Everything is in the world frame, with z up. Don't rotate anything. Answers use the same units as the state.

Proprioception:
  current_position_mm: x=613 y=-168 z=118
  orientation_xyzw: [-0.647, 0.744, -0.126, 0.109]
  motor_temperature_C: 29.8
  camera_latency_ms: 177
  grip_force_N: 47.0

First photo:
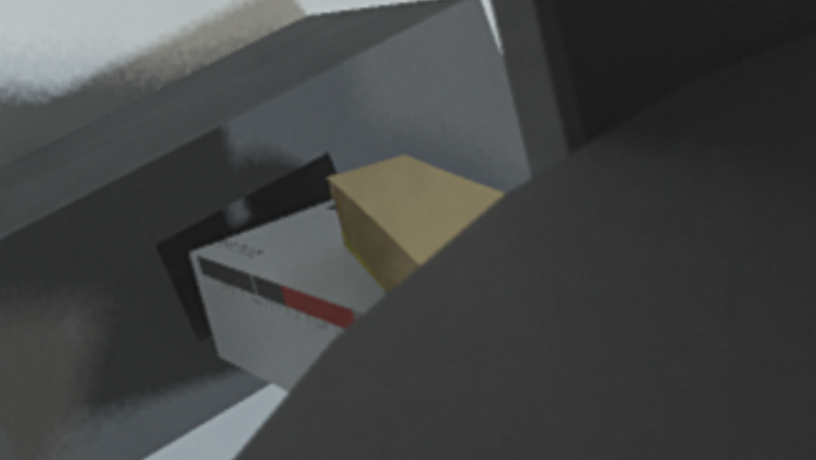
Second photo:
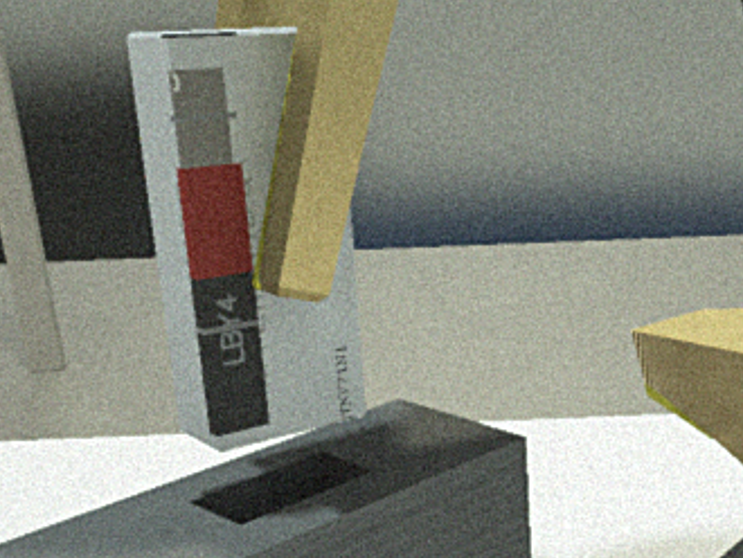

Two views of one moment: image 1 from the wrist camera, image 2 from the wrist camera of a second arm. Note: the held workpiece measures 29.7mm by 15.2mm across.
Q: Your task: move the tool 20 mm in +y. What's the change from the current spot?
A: x=0 y=20 z=0
